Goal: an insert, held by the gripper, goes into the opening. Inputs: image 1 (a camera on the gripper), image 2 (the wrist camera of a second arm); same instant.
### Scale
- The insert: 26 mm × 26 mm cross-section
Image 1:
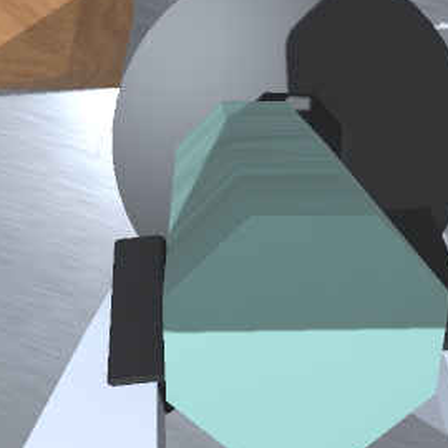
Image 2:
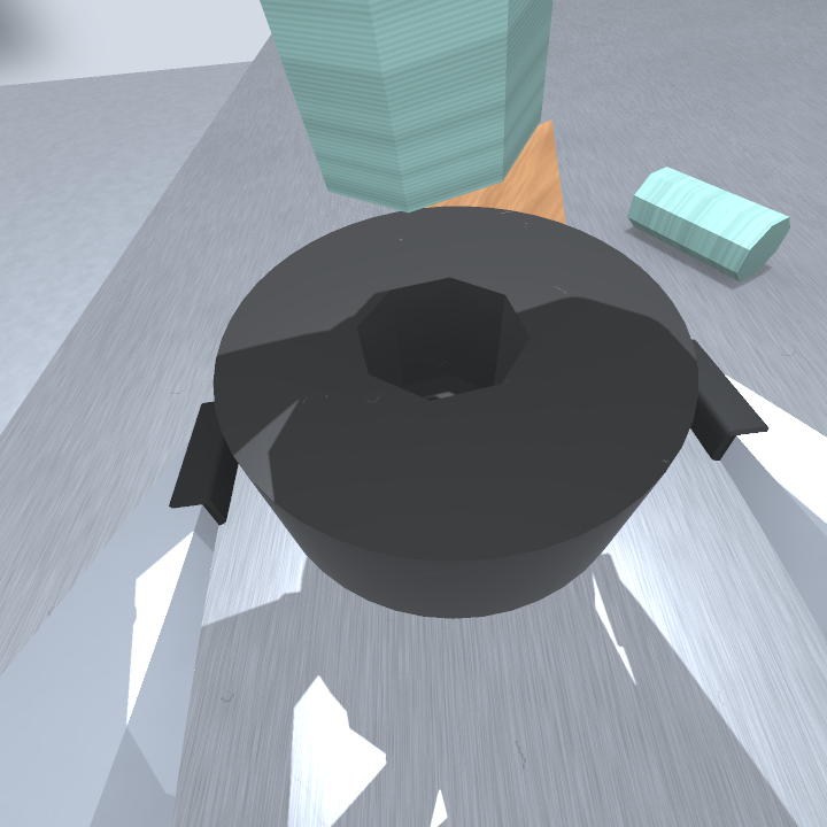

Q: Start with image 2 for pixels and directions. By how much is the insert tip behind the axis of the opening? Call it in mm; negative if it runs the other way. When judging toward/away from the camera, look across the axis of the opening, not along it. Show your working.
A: Tip at (421, 130), opening at (441, 332)
Gap along the axis ≈ 28.4 mm
Pushed straight in, it lands at (429, 310)
Its miss has a component of 22.0 px away from the viewer
Scale that way ≈ 4.08 px/mm
Offset = 22.0 / 4.08 = 5.4 mm
Final answer: 5.4
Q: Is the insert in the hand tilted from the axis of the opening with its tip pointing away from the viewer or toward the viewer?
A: Away
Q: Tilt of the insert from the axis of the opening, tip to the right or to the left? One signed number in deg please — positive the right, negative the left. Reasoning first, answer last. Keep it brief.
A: Tip at (421, 130)
10 mm back along its center line: (408, 33)
If it were straight, that would be at (416, 25)
The difference has a component of 8.1 px to the left
At about 9.71 px/mm, that's 8.1 / 9.71 = 0.8 mm
Its back end leans asin(0.8 / 10) = 5° that way, so its tip points to the right
Final answer: 5
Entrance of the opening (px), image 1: (287, 157)
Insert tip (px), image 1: (252, 177)
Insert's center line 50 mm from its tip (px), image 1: (292, 306)
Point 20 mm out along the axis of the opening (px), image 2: (439, 218)
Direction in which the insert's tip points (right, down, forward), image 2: [0.14, 0.44, 0.89]
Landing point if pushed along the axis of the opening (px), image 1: (260, 158)
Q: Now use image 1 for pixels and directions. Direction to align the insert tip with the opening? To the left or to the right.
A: Right
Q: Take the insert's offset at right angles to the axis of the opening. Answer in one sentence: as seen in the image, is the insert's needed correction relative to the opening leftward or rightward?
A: Its needed correction is rightward.
